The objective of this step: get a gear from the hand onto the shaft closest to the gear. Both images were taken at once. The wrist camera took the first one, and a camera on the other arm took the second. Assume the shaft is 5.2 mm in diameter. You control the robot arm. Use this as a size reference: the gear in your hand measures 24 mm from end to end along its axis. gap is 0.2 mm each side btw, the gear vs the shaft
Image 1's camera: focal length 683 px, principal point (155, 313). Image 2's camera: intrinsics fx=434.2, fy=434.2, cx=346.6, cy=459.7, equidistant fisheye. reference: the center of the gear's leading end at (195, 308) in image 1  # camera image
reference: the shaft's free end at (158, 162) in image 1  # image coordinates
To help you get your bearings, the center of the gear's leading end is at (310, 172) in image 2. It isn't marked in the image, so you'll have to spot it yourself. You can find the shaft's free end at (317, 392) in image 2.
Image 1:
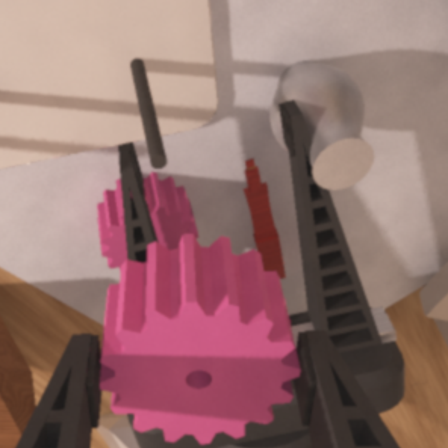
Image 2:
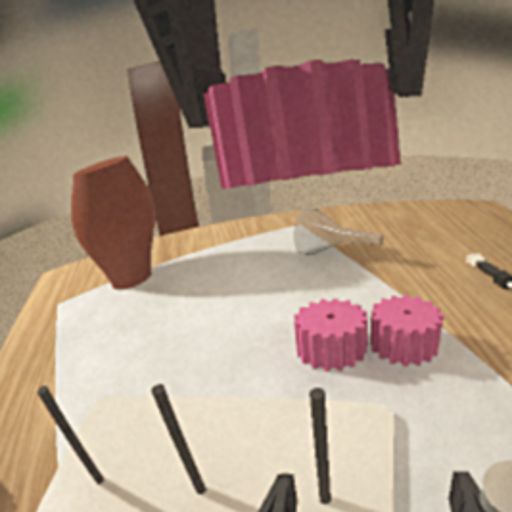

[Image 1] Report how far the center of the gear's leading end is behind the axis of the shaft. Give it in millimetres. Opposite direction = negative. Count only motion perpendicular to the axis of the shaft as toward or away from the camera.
-6
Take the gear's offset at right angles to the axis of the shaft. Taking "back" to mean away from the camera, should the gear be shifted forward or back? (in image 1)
back
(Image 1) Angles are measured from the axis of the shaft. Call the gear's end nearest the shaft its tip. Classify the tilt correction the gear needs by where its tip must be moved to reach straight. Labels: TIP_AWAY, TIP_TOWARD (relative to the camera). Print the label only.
TIP_TOWARD
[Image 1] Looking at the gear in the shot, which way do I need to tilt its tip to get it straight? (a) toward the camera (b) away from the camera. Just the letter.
a
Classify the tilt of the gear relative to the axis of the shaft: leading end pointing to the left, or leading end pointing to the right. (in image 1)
Right
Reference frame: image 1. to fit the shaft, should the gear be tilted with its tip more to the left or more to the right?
left
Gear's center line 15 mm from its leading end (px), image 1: (197, 351)
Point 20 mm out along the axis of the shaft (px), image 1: (168, 203)
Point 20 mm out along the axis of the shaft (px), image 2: (313, 340)
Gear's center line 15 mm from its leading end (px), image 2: (302, 113)
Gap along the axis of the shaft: 67 mm
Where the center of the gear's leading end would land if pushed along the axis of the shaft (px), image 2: (321, 380)
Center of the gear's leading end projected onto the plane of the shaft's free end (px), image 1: (157, 145)
